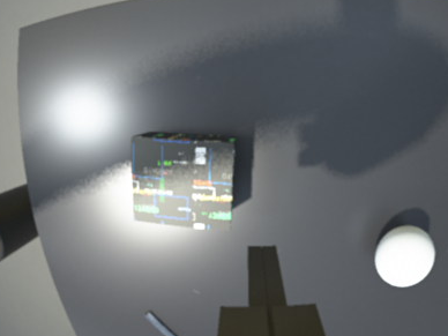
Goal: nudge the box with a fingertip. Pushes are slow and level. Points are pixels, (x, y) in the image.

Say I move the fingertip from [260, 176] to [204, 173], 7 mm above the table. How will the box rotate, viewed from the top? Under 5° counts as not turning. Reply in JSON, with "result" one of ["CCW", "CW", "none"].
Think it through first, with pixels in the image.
In the image, it goes mostly left.
The center of mass is at [185, 177]. Projected to the push's height, it's at [189, 173].
The push's line passes through the center of mass.
Pushing left, through the center of mass, slides it with almost no turn.
Answer: {"result": "none"}
